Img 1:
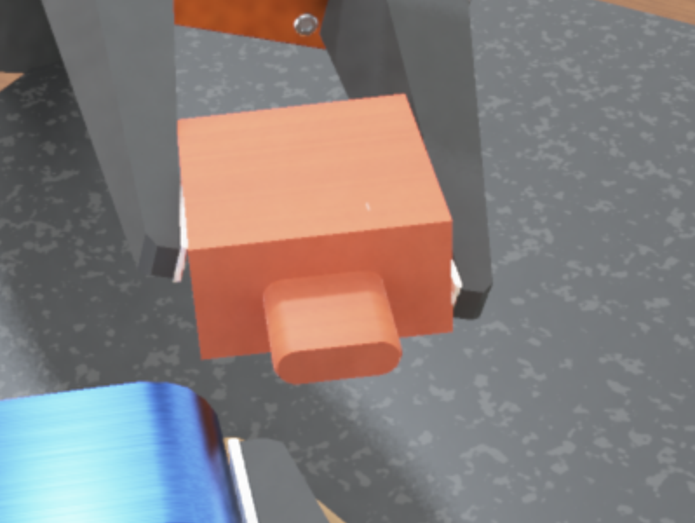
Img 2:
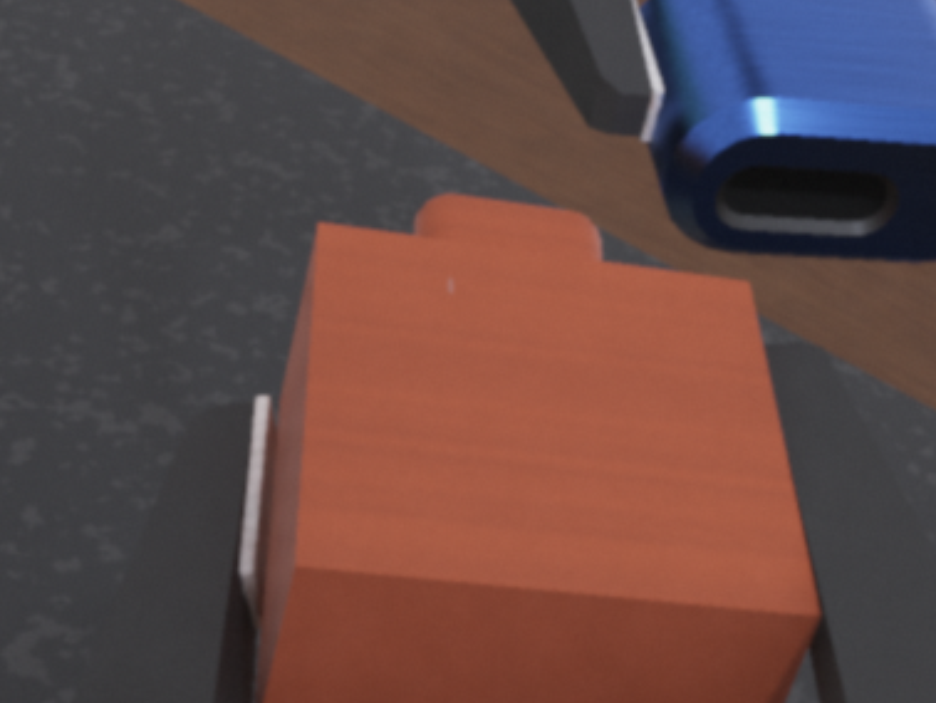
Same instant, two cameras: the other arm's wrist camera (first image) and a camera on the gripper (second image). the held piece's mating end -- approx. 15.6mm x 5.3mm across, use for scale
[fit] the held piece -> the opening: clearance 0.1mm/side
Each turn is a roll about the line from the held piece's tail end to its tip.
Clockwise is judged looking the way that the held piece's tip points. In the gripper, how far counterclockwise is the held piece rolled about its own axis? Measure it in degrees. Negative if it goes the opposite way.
-17.5
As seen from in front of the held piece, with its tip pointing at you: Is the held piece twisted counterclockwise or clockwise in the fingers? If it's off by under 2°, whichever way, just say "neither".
Counterclockwise
